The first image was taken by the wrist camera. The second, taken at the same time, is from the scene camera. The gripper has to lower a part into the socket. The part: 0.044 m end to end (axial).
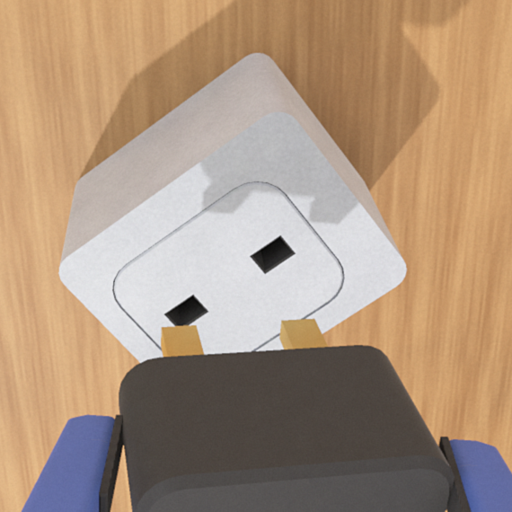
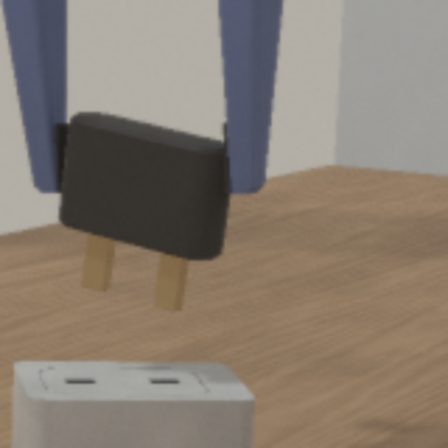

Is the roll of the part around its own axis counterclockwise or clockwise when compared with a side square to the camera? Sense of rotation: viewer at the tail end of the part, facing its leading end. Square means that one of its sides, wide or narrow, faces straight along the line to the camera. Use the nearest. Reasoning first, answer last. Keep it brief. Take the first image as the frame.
Across its leading end, its midline runs from x=160, y=334 to x=312, y=326
Square to the camera, that would run from x=164, y=355 to x=311, y=304
So it's rolled about 19° clockwise
=> clockwise

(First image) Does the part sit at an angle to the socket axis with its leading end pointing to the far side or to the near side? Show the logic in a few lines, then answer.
Leading end at x=237, y=330
30 mm back along its center line: x=276, y=443
If it were straight, that would be at x=253, y=440
The difference has a component of 6.7 px to the far side
At about 5.15 px/mm, that's 6.7 / 5.15 = 1.3 mm
Its tail end leans asin(1.3 / 30) = 2° that way, so its leading end points to the near side
=> near side

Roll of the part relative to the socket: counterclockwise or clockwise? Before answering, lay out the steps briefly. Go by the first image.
Across its leading end, its midline runs from x=160, y=334 to x=312, y=326
Matched to the socket, that would run from x=176, y=374 to x=300, y=285
So it's rolled about 40° clockwise
=> clockwise

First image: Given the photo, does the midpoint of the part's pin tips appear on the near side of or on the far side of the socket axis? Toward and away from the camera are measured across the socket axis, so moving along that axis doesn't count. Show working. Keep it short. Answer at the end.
The first image: leading end at x=237, y=330, socket at x=229, y=284
The second image: leading end at x=131, y=298, socket at x=122, y=381
Let g be the gap along the axis, d the offset away from the first image's camera, and s the offset to the right in the first image
s ≈ 0.4 mm
In the first image it looks 8.5 mm out along the axis: 0.52 g + 0.86 d = 8.5
In the second image it looks 21.4 mm out along the axis: 0.98 g - 0.19 d - 0.07 s = 21.4
Solving: g = 21.3 mm, d = -3.0 mm
=> near side

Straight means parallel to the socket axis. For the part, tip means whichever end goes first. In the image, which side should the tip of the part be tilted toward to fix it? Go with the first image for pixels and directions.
Right

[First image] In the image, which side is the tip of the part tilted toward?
Left

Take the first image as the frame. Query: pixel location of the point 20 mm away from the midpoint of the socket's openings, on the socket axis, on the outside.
x=236, y=340

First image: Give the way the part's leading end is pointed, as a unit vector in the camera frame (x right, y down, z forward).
[-0.17, -0.44, 0.88]

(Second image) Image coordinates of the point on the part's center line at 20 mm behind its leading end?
x=141, y=223

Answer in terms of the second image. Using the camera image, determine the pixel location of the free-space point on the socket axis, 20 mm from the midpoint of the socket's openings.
x=125, y=305

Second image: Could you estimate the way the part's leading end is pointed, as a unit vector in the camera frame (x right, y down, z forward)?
[-0.14, 0.95, 0.28]

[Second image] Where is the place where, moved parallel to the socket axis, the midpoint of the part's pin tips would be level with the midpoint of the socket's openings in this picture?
x=128, y=379

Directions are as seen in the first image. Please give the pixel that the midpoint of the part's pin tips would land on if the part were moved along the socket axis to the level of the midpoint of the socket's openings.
x=229, y=271
